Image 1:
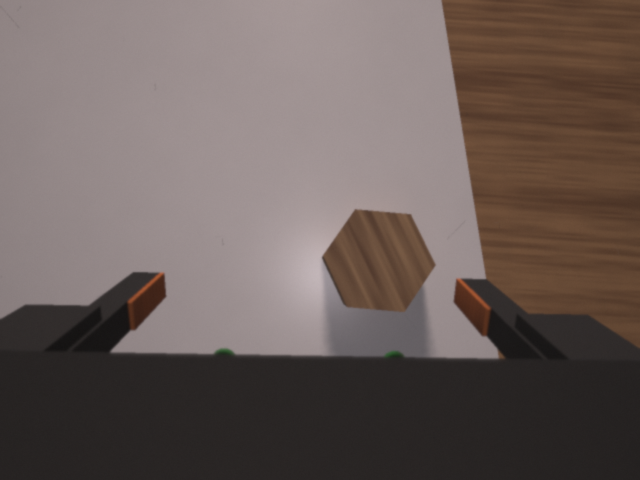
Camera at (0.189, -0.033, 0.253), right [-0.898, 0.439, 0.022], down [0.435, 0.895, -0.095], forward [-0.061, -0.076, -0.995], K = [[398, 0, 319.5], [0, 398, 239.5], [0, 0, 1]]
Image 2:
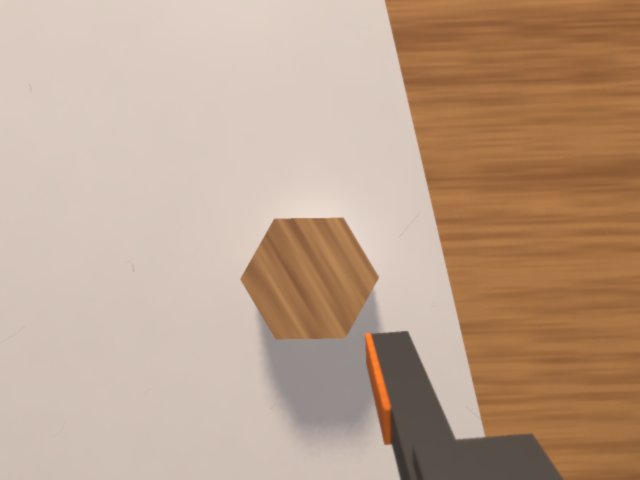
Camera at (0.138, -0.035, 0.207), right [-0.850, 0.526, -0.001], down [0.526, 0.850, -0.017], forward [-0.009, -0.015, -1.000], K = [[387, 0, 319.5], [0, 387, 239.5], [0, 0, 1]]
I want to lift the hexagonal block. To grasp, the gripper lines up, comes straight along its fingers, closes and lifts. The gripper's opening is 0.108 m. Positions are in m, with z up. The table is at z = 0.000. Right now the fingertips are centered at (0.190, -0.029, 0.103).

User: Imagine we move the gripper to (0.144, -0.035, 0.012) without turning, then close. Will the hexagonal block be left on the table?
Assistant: No

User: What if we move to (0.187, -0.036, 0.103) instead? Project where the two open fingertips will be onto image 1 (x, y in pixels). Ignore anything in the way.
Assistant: (166, 264) and (455, 270)

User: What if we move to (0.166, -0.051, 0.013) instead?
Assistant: (242, 232) and (421, 236)

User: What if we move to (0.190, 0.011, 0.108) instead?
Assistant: (207, 388) and (511, 392)

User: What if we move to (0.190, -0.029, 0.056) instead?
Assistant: (200, 282) and (420, 287)
